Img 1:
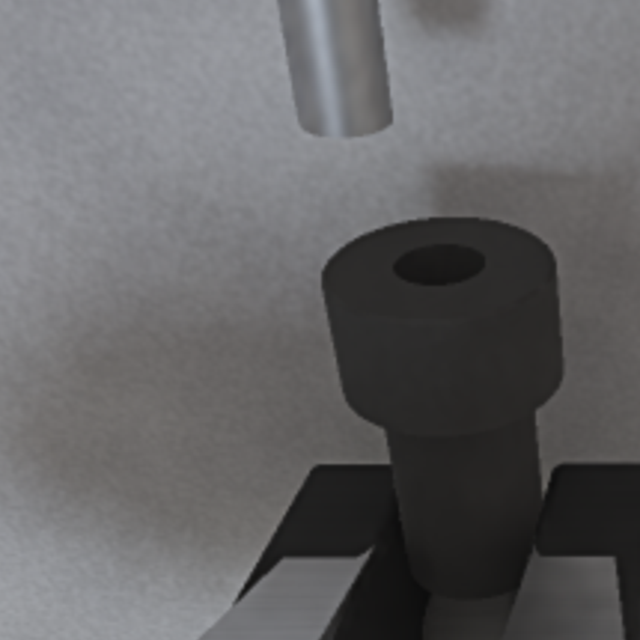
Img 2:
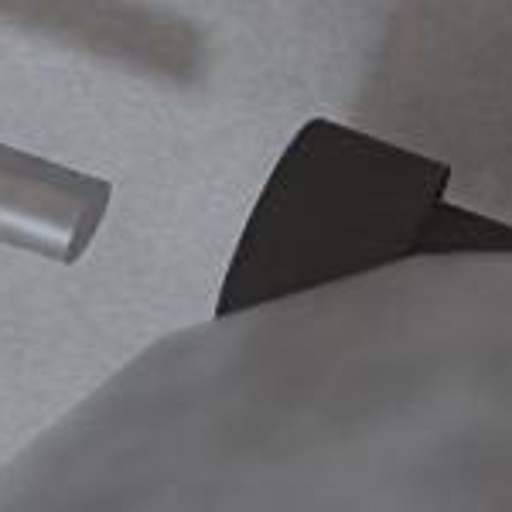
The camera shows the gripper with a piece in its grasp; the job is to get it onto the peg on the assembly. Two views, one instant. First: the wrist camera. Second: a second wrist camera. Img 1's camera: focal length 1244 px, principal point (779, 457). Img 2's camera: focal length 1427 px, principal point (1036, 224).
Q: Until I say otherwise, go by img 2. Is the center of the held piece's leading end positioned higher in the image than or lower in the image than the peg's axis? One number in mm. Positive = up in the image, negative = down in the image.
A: 4

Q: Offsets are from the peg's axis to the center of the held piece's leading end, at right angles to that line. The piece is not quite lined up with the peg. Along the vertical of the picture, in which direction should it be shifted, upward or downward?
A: Downward

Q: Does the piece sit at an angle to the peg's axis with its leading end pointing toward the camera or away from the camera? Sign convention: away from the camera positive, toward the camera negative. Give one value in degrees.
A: 2

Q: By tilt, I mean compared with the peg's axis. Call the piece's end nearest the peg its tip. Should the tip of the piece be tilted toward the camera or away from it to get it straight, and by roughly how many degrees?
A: Toward the camera, 2°

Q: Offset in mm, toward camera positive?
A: 3 mm
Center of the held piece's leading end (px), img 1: (440, 264)
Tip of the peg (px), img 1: (346, 120)
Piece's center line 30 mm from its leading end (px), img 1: (483, 588)
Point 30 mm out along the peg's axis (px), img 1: (401, 487)
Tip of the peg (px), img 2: (88, 223)
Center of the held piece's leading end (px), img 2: (267, 225)
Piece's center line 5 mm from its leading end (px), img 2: (344, 252)
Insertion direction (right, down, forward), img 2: [-0.86, -0.38, -0.33]
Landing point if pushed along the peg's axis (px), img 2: (103, 166)
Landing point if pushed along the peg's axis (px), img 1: (424, 125)
